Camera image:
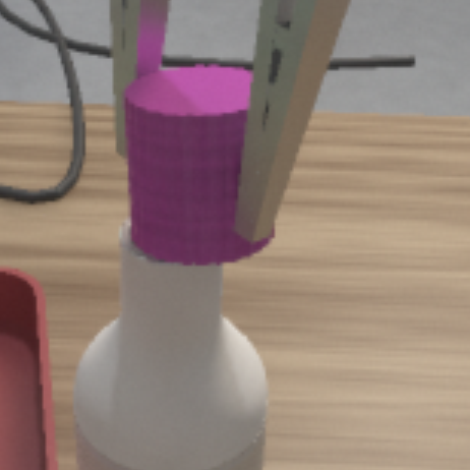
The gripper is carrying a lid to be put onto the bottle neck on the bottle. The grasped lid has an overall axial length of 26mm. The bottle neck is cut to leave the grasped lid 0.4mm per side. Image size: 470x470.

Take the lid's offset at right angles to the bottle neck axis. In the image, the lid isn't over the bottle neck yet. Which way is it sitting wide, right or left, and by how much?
Right, 5 mm
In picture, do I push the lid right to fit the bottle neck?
No
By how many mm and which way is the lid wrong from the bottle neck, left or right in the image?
5 mm right
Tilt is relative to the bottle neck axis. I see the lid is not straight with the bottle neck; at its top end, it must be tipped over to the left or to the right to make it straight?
It must be tipped to the right.
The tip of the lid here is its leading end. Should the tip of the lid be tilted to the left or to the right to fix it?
The tip should be tilted to the left.
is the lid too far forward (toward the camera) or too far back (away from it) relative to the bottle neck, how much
too far forward, 3 mm
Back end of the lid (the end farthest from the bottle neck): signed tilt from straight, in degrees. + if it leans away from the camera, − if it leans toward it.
9.2°
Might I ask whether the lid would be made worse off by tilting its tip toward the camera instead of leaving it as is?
Yes
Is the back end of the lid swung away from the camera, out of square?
Yes
